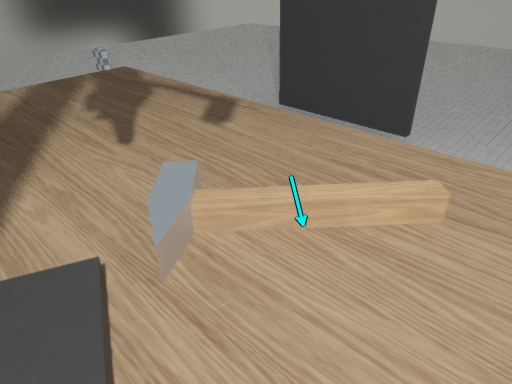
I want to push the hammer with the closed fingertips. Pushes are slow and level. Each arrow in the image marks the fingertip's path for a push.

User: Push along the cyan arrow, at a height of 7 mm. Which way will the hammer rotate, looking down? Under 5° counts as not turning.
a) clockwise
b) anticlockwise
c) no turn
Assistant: a

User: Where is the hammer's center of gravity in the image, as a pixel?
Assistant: [189, 205]
